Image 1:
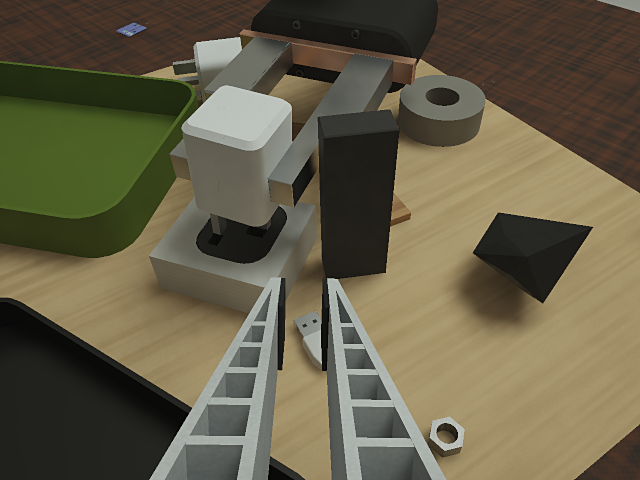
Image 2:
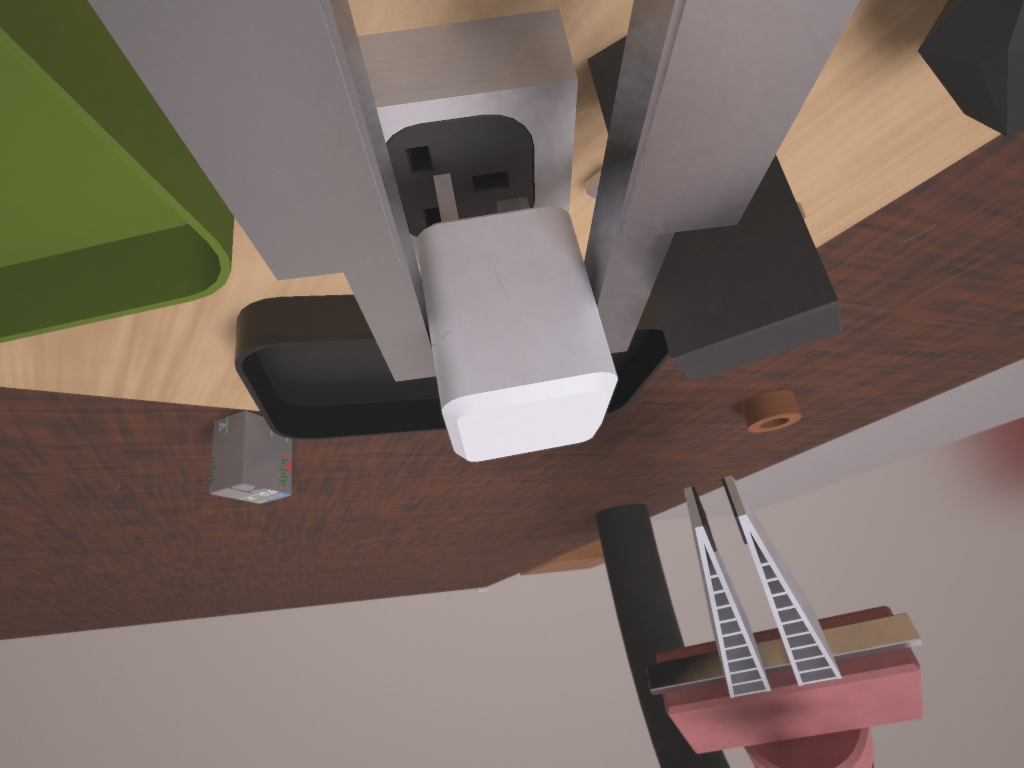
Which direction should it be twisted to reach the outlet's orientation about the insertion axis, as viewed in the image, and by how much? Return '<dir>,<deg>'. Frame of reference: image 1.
counterclockwise,2.2
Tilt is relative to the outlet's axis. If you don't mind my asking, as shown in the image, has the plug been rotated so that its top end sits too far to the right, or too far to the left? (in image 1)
Its top end sits 2.5° too far to the right.
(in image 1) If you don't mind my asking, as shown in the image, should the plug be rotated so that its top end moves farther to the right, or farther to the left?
Its top end should move 2.5° farther to the left.
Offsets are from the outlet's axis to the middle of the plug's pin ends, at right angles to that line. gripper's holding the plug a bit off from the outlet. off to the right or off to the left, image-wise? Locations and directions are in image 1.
to the right
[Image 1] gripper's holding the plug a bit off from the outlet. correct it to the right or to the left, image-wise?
to the left
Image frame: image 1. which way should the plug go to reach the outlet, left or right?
left
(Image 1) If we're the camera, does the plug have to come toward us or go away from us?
away from us
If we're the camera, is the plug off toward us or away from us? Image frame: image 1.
toward us
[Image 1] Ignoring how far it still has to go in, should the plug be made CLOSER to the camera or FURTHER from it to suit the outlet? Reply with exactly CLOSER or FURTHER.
FURTHER
